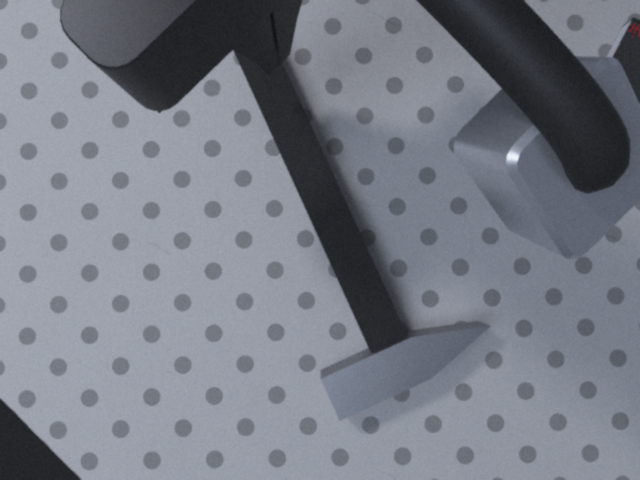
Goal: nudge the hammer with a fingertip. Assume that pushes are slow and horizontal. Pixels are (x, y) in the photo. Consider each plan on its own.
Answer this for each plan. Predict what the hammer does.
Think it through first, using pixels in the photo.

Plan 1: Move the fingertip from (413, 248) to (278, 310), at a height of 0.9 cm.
Center of mass: (381, 341)
Looking along the push, its line passes 4.3 cm right of the center of mass.
Pushing on the right turns it counterclockwise.
Answer: It slides, and turns counterclockwise by about 60° (seen from above).

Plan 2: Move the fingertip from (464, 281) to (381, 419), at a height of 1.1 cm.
Center of mass: (381, 341)
Looking along the push, its line passes 2.5 cm left of the center of mass.
Pushing on the left turns it clockwise.
Answer: It slides, and turns clockwise by about 65° (seen from above).

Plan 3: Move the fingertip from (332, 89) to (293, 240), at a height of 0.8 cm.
Center of mass: (381, 341)
Looking along the push, its line passes 6.8 cm right of the center of mass.
Pushing on the right turns it counterclockwise.
Answer: It slides, and turns counterclockwise by about 30° (seen from above).
